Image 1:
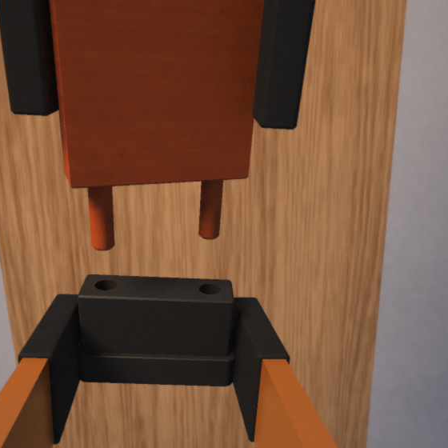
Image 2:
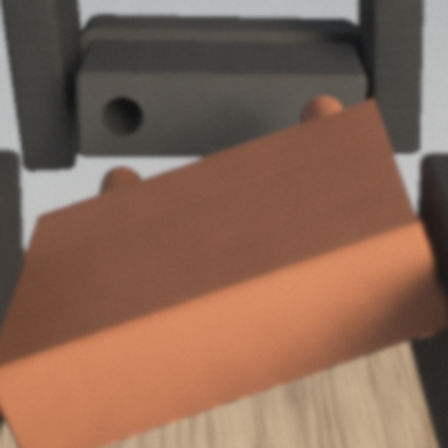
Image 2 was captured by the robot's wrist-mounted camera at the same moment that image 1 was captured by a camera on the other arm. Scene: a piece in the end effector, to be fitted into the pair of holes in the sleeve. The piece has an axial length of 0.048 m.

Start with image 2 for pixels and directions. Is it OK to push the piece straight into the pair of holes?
Not yet. Roll the piece 21 degrees clockwise, as seen from its rear end. Then push it straight in.
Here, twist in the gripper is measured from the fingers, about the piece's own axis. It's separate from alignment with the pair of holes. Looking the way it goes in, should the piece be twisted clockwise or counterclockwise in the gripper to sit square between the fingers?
It should be twisted clockwise in the gripper.
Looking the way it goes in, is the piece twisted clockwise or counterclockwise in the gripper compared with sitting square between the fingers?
It's twisted counterclockwise in the gripper.
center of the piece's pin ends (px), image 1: (158, 241)
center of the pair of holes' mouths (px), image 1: (158, 287)
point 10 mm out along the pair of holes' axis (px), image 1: (158, 248)
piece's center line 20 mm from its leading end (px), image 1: (158, 151)
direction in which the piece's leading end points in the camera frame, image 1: [-0.05, 0.88, 0.48]
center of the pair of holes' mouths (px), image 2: (222, 117)
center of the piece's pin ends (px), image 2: (222, 149)
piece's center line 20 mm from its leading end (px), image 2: (222, 217)
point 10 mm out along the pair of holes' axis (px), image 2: (222, 144)
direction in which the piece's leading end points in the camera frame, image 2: [-0.10, -0.30, 0.95]
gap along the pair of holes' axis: 0.0116 m
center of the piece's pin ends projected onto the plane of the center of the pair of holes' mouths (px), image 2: (222, 117)
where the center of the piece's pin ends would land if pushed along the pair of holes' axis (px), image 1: (158, 287)
